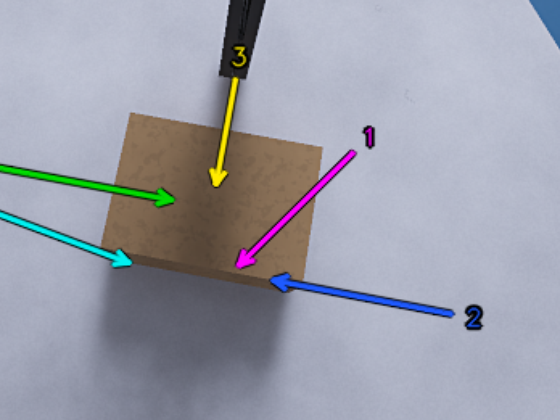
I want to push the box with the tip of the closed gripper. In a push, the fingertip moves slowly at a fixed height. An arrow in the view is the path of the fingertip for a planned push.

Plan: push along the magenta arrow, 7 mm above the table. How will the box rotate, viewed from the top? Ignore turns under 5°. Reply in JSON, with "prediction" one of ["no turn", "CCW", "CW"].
{"prediction": "CW"}
